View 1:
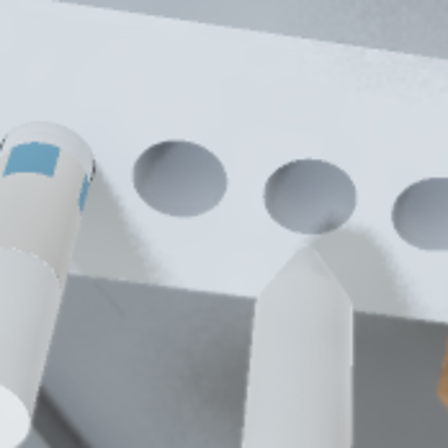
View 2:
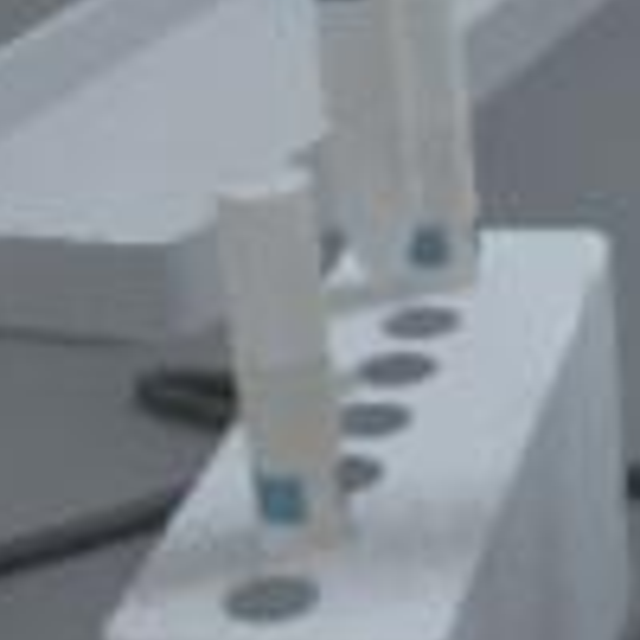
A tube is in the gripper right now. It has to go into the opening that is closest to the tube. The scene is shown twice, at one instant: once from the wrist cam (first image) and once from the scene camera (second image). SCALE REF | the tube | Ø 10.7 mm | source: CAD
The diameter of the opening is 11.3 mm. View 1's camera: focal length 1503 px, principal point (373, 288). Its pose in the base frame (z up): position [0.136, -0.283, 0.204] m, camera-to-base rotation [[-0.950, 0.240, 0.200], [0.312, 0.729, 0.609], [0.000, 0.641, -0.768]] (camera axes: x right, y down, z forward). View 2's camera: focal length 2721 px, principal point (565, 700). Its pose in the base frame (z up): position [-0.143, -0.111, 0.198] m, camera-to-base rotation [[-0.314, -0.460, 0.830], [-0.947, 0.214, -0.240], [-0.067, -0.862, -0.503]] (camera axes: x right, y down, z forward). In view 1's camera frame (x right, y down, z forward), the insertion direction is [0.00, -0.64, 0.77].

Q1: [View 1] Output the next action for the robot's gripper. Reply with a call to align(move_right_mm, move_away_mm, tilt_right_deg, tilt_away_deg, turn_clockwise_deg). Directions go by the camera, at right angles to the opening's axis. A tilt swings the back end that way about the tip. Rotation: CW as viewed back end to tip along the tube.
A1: align(0.0, 0.0, 0, 0, 0)
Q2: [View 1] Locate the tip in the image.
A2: (306, 256)
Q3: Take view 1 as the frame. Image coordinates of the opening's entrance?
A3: (310, 197)
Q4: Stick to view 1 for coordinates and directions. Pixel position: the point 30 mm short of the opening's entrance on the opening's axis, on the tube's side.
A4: (300, 368)
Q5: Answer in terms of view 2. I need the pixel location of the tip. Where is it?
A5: (386, 288)
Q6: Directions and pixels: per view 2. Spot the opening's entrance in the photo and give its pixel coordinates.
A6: (394, 370)
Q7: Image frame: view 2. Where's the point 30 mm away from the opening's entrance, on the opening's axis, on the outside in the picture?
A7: (371, 146)
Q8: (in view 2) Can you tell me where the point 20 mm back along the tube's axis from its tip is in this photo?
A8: (370, 136)
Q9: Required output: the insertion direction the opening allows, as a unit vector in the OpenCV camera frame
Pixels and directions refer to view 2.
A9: [0.07, 0.86, 0.50]
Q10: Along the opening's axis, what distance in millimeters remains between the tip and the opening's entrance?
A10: 11.3 mm
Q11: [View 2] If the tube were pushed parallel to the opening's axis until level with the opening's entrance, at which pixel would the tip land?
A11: (394, 370)
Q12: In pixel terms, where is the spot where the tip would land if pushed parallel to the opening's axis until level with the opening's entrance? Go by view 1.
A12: (310, 197)
